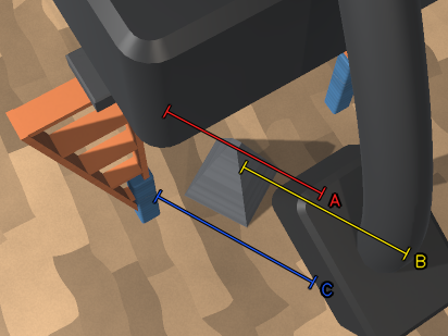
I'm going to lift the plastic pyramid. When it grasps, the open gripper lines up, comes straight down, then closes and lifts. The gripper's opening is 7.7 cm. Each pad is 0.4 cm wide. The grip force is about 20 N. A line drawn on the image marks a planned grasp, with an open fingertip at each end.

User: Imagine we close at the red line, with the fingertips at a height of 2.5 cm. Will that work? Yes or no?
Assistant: Yes
